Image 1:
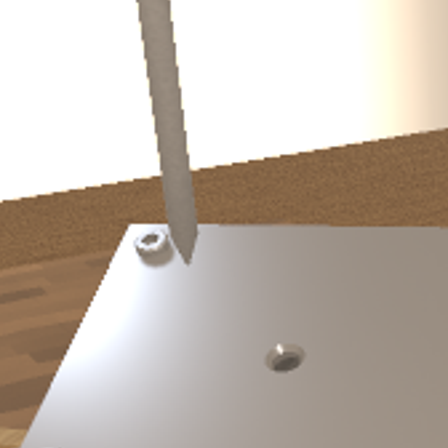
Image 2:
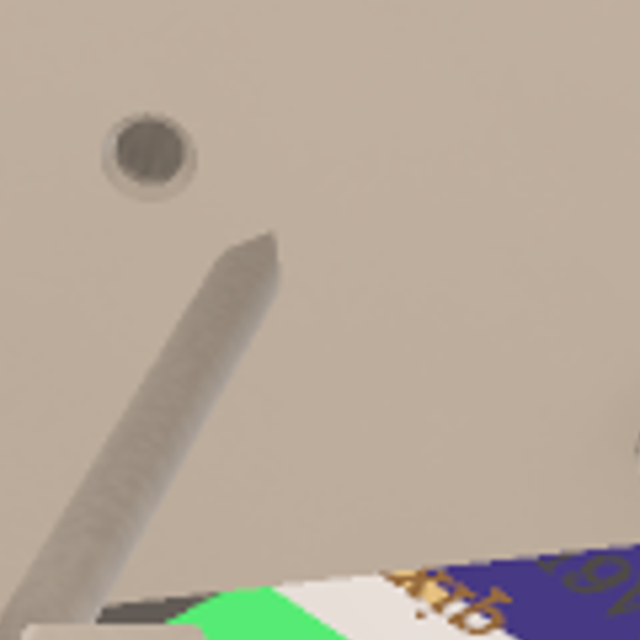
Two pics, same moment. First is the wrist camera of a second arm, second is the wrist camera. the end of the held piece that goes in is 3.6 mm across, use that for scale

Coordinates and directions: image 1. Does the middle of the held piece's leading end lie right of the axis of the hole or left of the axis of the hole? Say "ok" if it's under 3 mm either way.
Left

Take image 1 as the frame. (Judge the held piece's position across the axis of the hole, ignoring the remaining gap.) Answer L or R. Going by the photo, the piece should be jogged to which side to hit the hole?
R

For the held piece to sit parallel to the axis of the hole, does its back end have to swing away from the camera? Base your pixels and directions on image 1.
Yes

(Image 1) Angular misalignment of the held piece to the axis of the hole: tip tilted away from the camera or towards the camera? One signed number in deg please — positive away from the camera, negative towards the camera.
7

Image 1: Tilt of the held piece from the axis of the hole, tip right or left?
Left

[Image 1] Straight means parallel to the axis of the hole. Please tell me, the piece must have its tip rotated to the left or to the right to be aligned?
To the right.
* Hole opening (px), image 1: (285, 357)
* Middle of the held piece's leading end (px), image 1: (187, 263)
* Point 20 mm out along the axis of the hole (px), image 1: (254, 247)
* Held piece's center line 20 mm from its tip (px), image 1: (172, 143)
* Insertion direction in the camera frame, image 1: [0.12, 0.71, 0.69]
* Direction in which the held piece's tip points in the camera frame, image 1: [-0.04, 0.67, 0.74]
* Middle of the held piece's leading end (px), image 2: (270, 236)
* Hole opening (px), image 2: (148, 158)
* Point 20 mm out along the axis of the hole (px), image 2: (117, 305)
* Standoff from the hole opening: 19 mm
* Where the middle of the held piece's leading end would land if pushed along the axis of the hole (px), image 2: (287, 100)
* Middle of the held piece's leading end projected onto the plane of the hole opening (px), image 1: (221, 367)
